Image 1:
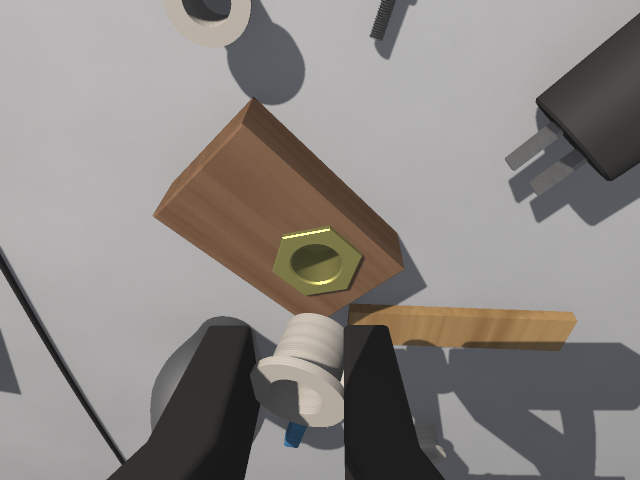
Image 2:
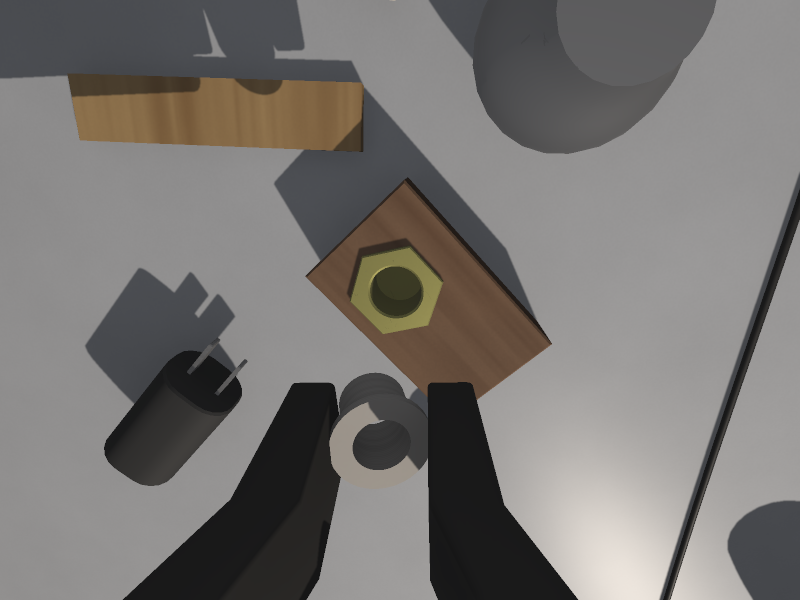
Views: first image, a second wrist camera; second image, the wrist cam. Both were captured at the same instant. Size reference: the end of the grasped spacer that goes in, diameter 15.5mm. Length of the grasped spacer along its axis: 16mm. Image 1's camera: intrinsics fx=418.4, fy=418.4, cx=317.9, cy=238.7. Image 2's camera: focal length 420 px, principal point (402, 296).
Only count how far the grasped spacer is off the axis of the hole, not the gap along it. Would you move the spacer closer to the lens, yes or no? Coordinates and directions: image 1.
No
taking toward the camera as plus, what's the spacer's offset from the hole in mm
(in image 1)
+14.4 mm
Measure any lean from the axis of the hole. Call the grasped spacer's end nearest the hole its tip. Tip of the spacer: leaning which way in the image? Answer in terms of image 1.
Right
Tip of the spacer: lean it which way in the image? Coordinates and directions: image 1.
Left
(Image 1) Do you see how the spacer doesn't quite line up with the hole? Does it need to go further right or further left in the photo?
It needs to go further left.
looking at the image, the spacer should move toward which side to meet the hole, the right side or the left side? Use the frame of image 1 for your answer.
the left side
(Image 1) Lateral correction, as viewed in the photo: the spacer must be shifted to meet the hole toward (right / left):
Left
